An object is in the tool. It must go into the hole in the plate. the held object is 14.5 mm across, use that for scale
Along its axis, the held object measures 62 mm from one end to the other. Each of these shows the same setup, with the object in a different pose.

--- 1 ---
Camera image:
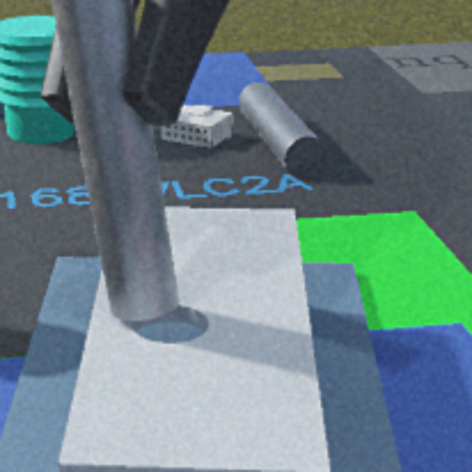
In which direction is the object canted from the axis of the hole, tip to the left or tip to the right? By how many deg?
right, 9 degrees

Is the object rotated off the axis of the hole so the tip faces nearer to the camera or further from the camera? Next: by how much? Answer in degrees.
nearer, 7 degrees
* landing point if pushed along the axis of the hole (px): [145, 316]
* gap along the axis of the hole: 2.3 mm

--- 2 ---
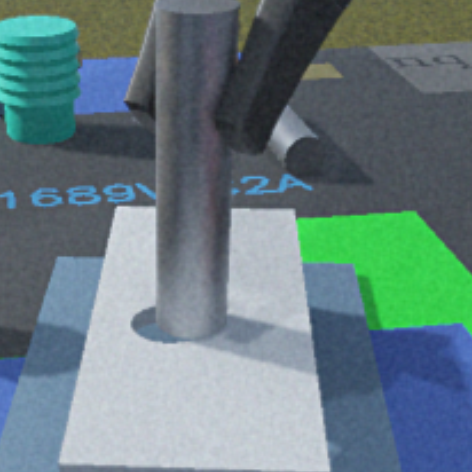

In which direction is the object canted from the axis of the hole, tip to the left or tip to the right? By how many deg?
0 degrees

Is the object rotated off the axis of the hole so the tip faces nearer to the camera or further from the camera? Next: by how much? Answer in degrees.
0 degrees
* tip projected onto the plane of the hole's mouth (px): [191, 323]
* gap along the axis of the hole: 0.7 mm

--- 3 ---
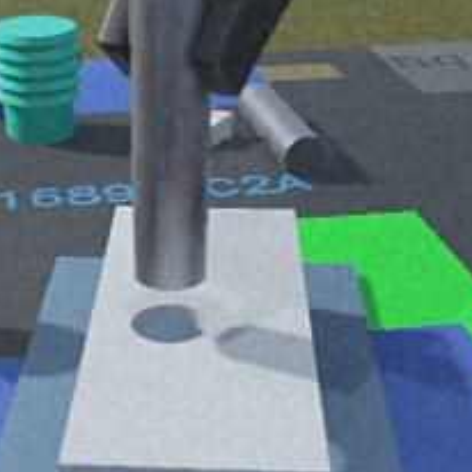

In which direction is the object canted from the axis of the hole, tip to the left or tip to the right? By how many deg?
0 degrees

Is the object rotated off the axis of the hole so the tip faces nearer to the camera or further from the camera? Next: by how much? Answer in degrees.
0 degrees
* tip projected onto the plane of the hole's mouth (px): [169, 323]
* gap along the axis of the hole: 11.2 mm

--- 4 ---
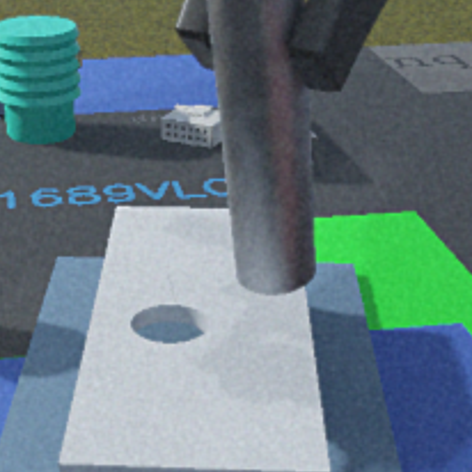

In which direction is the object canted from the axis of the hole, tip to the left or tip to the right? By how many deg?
right, 7 degrees

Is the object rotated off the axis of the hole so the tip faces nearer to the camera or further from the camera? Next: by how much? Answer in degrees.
further, 10 degrees
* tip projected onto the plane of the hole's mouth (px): [269, 364]
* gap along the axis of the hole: 20.1 mm

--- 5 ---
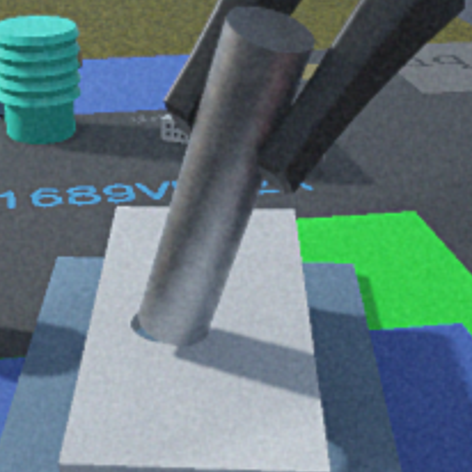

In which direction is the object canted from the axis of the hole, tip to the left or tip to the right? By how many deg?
left, 14 degrees

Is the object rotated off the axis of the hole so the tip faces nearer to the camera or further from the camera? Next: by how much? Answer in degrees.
further, 11 degrees
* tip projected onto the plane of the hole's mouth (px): [173, 336]
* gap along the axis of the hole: 3.6 mm

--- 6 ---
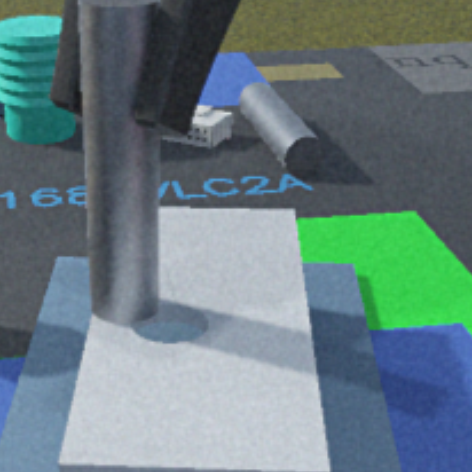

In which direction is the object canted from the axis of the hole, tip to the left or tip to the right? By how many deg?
0 degrees

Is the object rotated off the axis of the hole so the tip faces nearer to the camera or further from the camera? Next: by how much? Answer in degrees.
0 degrees
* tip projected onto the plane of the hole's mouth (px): [124, 307]
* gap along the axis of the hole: 0.2 mm

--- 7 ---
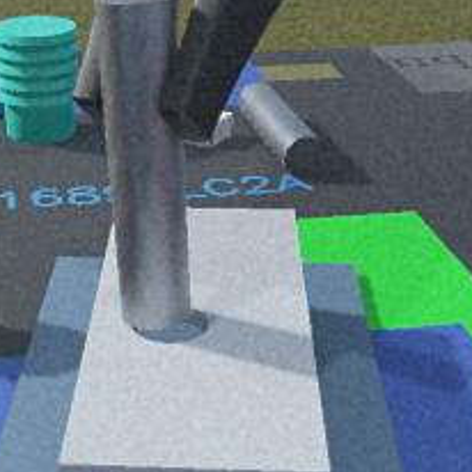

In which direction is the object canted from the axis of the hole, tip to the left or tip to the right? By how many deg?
right, 3 degrees

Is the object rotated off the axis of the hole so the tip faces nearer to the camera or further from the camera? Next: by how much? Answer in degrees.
nearer, 2 degrees
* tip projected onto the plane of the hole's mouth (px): [156, 318]
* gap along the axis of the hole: 1.2 mm

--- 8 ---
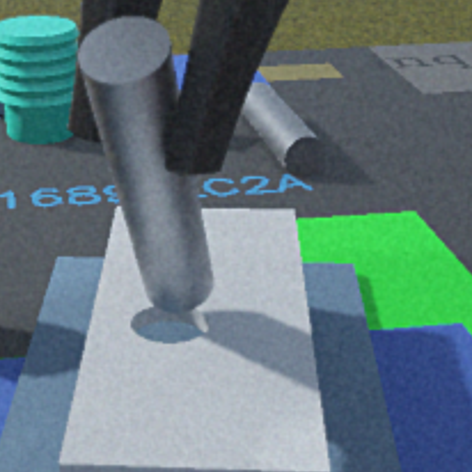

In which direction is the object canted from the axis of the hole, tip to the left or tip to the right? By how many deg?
right, 8 degrees

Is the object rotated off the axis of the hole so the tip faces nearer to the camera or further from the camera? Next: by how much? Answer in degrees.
further, 27 degrees
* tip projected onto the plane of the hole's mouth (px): [179, 309]
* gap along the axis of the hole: 6.1 mm
